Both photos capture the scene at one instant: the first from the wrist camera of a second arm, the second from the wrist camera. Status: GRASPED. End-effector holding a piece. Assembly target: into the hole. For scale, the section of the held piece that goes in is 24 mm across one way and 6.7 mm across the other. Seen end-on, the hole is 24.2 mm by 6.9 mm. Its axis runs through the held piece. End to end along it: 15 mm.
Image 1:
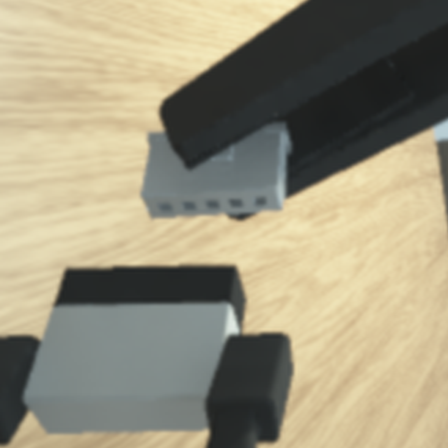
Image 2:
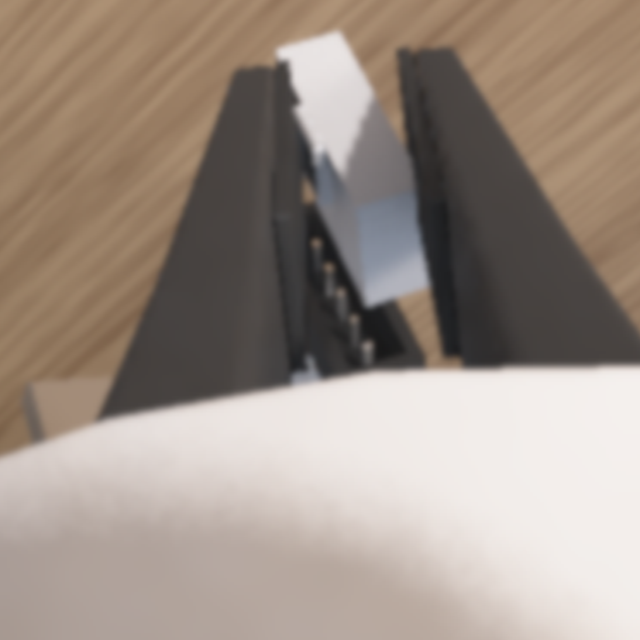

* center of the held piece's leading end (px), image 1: [212, 204]
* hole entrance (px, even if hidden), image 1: [158, 285]
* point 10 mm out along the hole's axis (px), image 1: [169, 238]
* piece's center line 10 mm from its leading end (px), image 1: [217, 162]
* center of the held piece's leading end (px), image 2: [358, 219]
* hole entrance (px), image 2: [340, 284]
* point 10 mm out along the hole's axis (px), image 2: [339, 226]
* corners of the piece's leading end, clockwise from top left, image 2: [294, 157], [350, 140], [428, 288], [366, 308]
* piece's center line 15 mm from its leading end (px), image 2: [347, 117]
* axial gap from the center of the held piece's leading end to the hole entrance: 17.5 mm
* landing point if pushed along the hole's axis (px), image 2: [359, 325]
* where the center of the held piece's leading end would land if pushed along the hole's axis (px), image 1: [197, 283]
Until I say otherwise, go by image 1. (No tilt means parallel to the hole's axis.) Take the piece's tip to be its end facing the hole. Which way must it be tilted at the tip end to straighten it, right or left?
left
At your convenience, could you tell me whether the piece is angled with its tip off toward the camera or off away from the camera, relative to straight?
Away
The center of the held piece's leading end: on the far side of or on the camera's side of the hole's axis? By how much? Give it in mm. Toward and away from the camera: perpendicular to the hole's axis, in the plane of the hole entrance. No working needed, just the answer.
camera's side, 2.3 mm
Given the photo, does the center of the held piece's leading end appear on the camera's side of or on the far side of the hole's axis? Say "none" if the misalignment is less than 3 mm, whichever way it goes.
none
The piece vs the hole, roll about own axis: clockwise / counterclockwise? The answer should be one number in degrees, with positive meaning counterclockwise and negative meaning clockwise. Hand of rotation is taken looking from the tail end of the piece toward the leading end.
-1.5
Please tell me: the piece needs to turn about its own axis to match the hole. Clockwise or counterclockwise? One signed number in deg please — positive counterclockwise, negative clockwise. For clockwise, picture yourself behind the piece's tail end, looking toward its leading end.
+1.5
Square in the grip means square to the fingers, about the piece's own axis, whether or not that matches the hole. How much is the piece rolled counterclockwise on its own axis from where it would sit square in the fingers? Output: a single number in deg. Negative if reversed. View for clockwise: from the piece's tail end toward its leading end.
+15.5
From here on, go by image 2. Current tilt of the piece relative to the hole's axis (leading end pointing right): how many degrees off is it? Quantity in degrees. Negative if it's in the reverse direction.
+3.6
